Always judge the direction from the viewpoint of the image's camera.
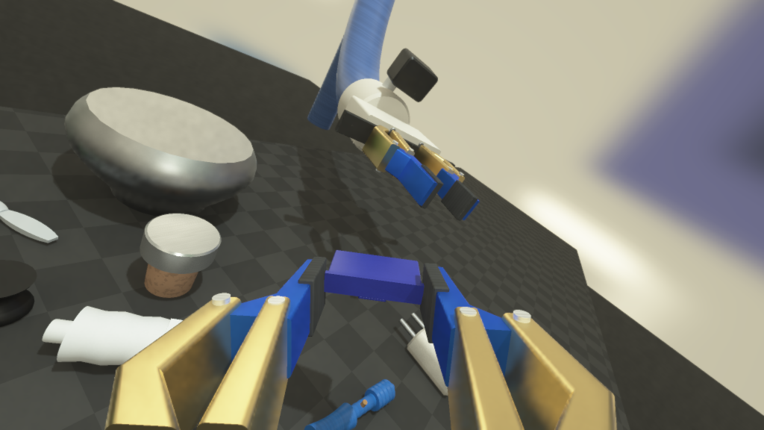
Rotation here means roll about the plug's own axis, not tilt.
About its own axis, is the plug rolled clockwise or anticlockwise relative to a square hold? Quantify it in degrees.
Clockwise, 4 deg
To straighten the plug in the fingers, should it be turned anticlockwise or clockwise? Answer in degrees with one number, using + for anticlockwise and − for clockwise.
4
